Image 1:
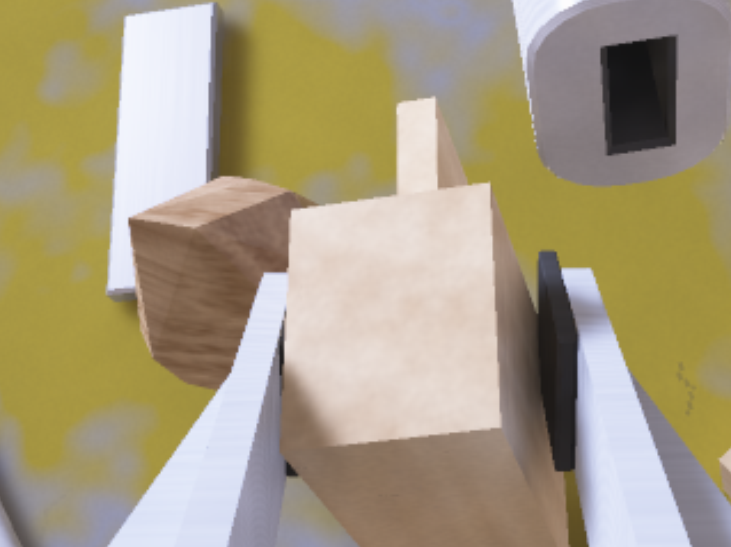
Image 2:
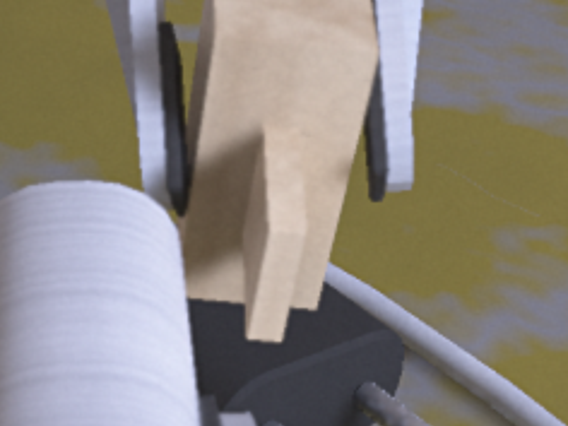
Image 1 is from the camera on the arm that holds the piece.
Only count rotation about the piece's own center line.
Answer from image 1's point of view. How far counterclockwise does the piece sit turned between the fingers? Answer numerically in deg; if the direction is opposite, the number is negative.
12.8
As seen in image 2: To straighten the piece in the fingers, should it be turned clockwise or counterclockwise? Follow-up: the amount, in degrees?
counterclockwise, 12.8 degrees
